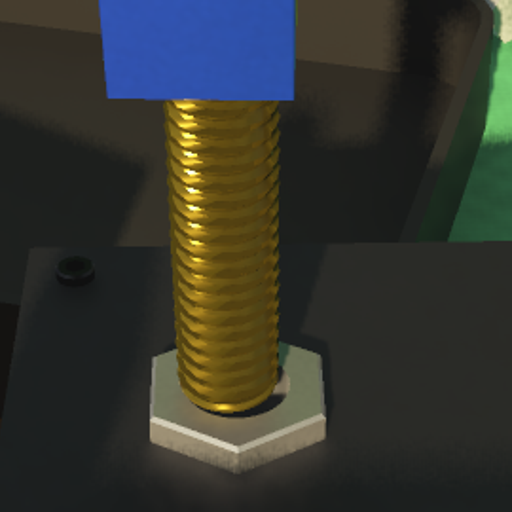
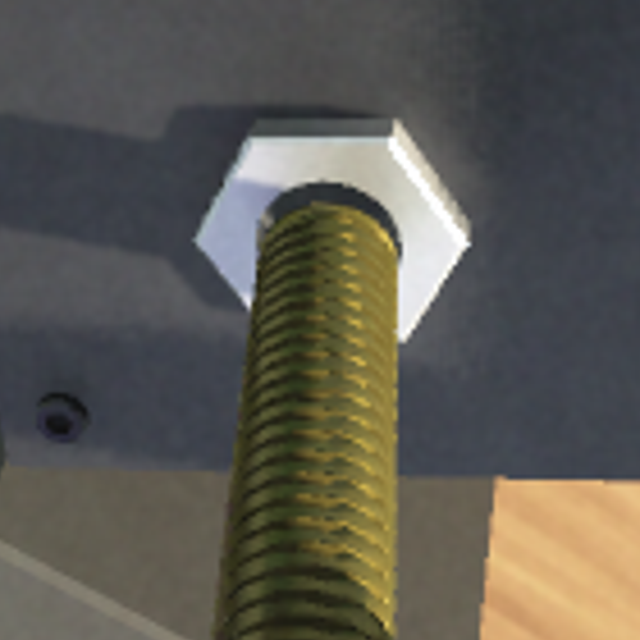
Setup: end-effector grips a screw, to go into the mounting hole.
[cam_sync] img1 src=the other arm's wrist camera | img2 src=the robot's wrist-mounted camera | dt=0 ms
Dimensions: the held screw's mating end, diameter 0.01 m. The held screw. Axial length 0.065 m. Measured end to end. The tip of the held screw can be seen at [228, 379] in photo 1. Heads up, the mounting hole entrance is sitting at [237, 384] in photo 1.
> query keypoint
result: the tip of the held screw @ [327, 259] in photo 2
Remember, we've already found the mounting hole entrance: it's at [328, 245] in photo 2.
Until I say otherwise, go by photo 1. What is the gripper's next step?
Swing the screw's rear end 6° to the far side, pivoting on its leading end. Move the screw 0.8 mm right. Then push it straight in.
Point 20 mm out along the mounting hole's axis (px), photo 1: [234, 212]
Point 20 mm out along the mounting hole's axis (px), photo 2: [284, 419]
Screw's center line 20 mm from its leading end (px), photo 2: [315, 436]
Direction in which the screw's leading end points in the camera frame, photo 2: [0.00, -0.62, 0.78]
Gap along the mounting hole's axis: 0.6 mm
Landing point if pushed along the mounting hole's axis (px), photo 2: [328, 255]
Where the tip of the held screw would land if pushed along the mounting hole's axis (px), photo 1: [228, 383]
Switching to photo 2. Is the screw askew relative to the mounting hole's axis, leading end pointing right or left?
Left
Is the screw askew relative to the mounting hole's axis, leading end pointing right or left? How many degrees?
6° left
